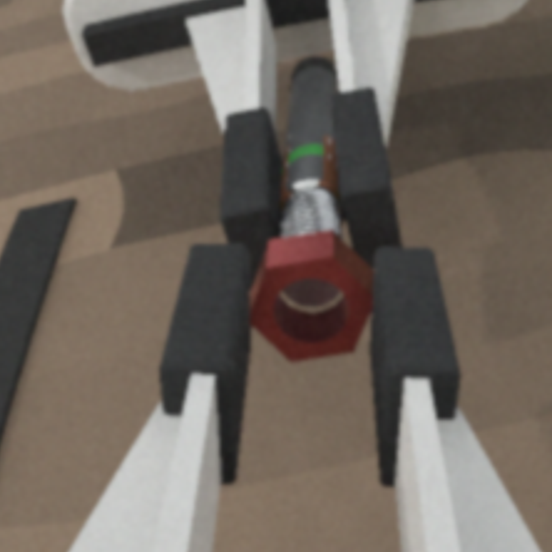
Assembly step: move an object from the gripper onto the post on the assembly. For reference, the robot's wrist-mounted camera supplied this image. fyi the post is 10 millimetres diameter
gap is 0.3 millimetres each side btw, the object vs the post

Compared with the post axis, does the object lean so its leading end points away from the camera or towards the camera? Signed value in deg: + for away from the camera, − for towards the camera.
0.1

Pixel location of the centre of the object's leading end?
(311,281)

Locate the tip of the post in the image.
(311,281)

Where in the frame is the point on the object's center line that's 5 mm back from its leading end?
(311,298)

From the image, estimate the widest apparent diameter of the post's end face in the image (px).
65

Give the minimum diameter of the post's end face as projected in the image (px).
56

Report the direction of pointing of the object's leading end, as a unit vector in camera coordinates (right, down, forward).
[0.00, -0.47, 0.88]

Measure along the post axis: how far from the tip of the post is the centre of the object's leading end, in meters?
0.000 m

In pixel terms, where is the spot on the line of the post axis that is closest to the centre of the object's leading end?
(311,281)

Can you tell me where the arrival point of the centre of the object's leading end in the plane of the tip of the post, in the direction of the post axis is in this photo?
(311,280)
